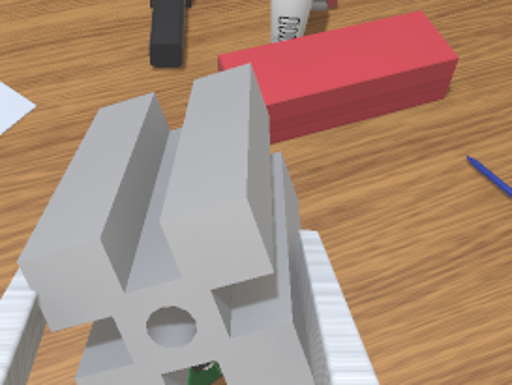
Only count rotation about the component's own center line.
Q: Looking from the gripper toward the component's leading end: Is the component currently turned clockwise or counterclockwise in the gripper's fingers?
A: Counterclockwise
